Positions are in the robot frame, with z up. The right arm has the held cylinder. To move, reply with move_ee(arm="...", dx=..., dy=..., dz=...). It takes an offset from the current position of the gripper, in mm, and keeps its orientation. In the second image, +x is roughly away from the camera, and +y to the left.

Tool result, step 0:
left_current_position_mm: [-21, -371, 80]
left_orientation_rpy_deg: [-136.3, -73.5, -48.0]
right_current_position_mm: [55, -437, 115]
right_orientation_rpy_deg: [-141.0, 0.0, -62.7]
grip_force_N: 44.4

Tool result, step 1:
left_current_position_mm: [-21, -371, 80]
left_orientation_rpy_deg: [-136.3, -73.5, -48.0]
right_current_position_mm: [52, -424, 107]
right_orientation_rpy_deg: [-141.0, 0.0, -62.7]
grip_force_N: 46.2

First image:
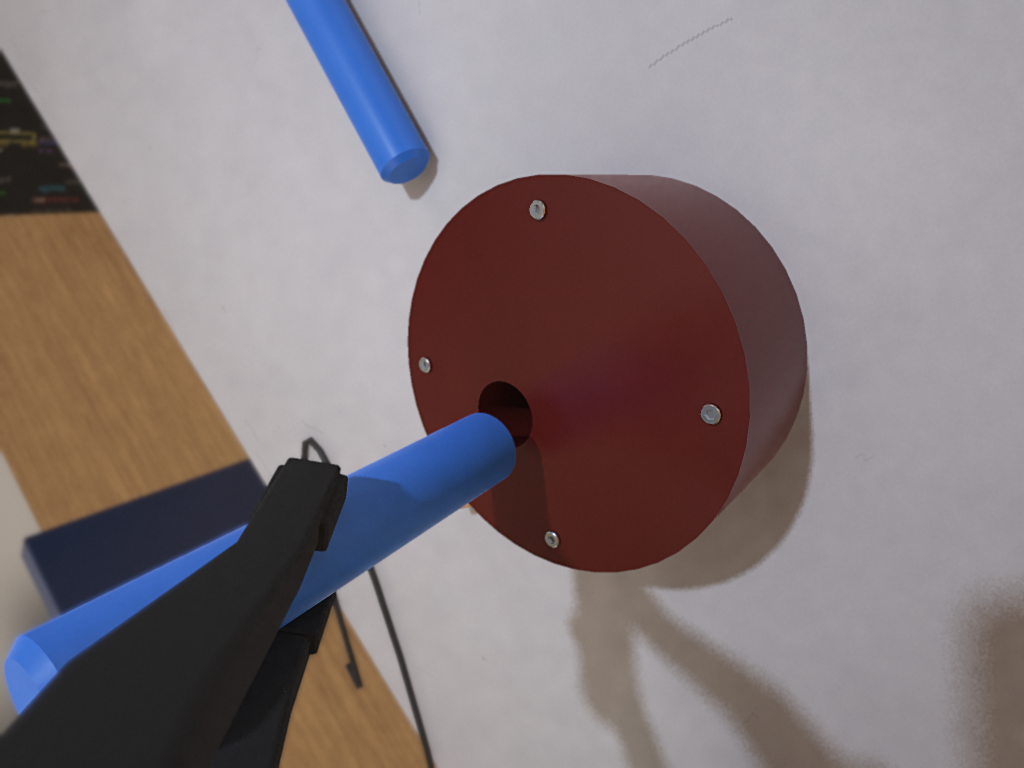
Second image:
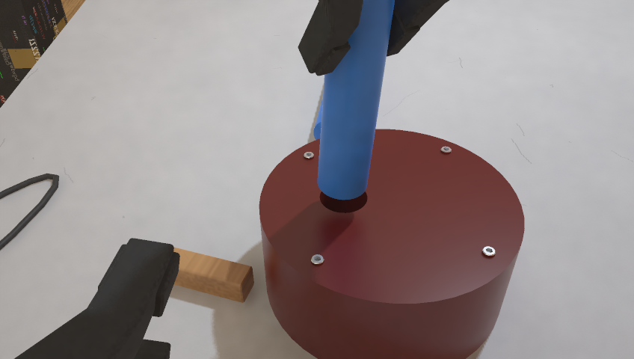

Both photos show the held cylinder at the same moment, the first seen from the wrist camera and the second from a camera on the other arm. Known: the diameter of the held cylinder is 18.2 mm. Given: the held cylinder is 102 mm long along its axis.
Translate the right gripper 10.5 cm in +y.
move_ee(arm="right", dx=0, dy=105, dz=0)

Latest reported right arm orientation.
[-141.0, 0.0, -62.7]

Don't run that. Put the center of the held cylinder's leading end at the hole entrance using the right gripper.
move_ee(arm="right", dx=5, dy=-1, dz=-10)
